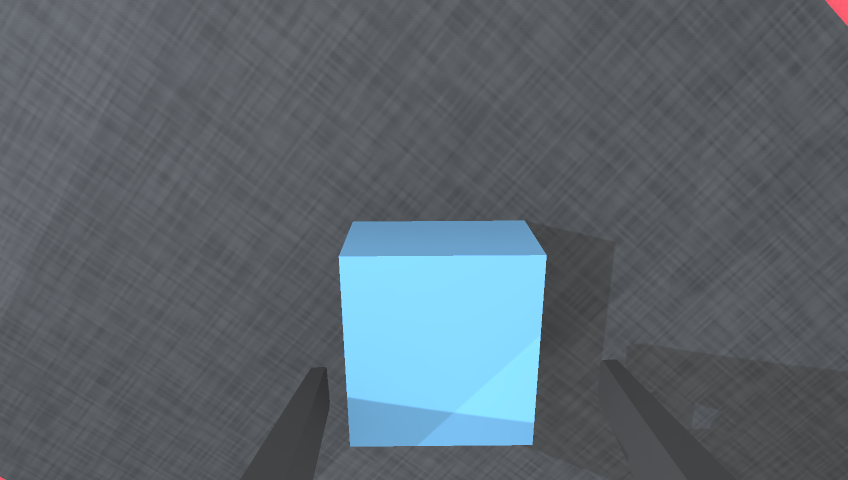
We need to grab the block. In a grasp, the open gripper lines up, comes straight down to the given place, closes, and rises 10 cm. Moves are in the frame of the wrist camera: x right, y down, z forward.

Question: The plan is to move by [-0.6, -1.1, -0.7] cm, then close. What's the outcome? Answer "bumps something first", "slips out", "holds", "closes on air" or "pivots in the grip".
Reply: holds
